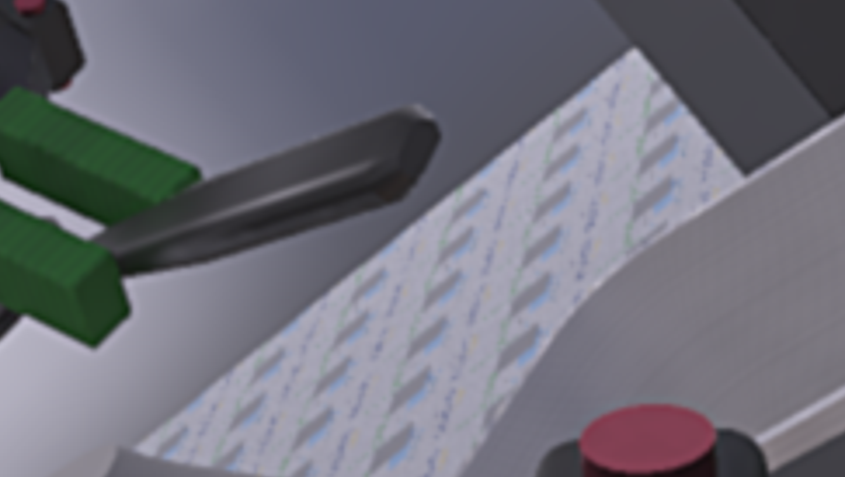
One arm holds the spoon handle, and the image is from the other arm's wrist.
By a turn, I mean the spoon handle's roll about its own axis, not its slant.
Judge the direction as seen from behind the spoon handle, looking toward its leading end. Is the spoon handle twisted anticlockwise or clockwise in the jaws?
Clockwise

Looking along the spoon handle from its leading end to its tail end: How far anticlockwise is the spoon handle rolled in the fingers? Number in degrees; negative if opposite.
16
